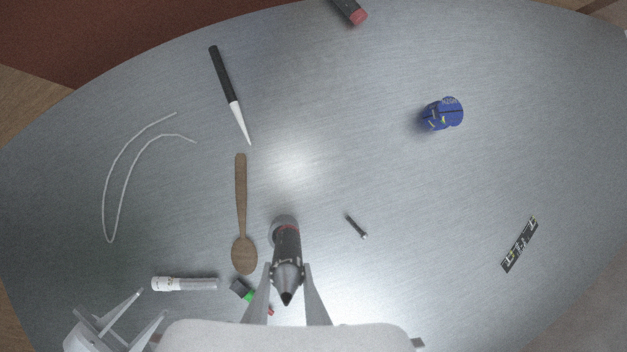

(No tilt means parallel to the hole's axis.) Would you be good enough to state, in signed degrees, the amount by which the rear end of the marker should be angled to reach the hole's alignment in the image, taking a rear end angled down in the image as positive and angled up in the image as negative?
-3°
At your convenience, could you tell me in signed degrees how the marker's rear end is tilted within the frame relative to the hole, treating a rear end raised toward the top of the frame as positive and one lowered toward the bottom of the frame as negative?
-3°
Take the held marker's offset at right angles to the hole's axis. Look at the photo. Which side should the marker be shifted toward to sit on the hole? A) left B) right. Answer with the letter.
A
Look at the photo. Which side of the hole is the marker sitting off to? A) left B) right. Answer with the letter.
B
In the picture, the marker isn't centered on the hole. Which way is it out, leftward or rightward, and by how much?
Rightward, 4.2 mm
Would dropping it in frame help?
Yes
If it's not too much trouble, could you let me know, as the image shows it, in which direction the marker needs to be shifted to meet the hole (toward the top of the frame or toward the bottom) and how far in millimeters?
Toward the bottom of the frame, 4.6 mm
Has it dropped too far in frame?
No
